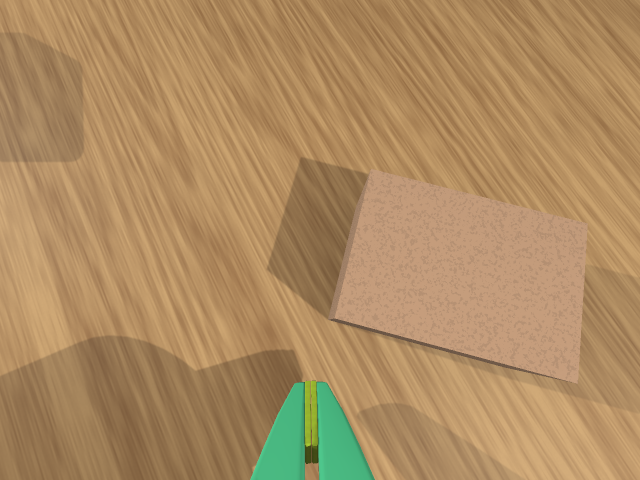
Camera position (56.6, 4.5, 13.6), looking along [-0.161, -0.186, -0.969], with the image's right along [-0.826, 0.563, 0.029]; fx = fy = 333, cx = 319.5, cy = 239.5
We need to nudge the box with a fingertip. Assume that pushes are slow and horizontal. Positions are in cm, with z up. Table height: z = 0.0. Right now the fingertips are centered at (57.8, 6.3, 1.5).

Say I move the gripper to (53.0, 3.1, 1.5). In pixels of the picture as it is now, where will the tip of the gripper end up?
(368, 236)

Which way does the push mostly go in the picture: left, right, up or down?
up

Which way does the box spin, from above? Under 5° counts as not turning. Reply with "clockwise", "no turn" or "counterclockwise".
clockwise

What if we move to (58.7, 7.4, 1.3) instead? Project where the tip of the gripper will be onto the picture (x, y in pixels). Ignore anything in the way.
(305, 435)
